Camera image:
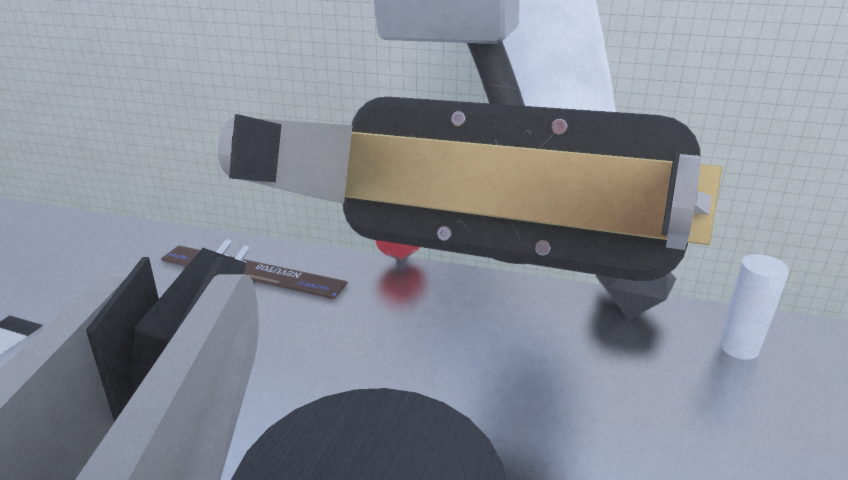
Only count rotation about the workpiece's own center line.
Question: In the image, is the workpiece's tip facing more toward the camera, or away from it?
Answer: away

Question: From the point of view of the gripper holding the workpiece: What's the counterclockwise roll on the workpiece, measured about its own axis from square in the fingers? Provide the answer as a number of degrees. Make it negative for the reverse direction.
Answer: -19
